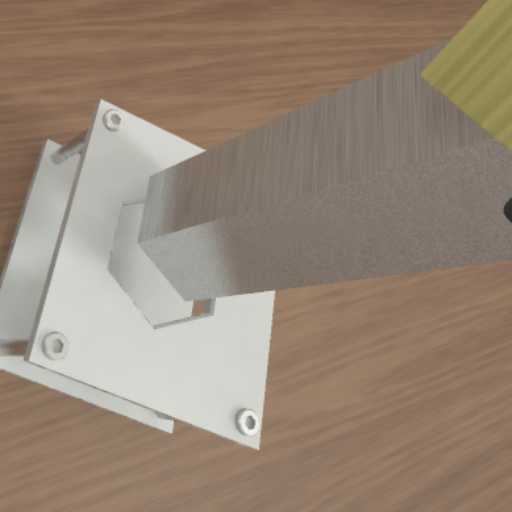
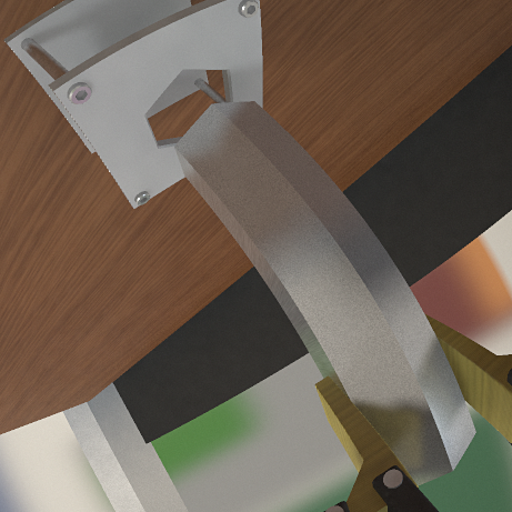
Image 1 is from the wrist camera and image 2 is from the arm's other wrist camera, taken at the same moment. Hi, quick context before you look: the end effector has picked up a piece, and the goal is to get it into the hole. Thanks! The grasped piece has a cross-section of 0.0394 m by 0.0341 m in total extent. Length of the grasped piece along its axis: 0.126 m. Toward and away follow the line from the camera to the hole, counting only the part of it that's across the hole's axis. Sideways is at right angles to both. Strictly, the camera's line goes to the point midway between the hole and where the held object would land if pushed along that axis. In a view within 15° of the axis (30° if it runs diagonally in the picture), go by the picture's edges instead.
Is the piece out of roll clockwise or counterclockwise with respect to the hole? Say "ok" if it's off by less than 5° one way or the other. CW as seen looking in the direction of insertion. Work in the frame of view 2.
ok
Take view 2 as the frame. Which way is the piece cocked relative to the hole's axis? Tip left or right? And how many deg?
0°
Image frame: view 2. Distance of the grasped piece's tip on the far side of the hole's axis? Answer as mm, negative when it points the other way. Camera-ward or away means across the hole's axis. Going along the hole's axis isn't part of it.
5.5
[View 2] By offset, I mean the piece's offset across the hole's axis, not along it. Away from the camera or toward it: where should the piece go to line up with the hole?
Toward it
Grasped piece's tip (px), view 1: (195, 231)
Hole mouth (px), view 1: (167, 257)
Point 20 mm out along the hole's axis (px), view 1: (210, 247)
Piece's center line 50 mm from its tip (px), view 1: (341, 190)
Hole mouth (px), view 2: (192, 109)
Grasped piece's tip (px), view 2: (218, 138)
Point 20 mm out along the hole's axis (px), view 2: (227, 142)
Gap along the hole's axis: 13.2 mm
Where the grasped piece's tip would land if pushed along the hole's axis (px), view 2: (196, 117)
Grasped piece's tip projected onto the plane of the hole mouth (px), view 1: (168, 238)
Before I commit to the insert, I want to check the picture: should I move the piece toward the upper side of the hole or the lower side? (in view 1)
Move it toward the lower side in the picture.
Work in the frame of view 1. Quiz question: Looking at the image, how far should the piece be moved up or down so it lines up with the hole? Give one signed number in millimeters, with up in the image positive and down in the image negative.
-5.1 mm
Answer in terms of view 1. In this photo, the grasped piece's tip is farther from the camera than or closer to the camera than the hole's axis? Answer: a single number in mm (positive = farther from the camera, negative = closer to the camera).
2.4
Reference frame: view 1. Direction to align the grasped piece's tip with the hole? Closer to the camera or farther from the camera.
Closer
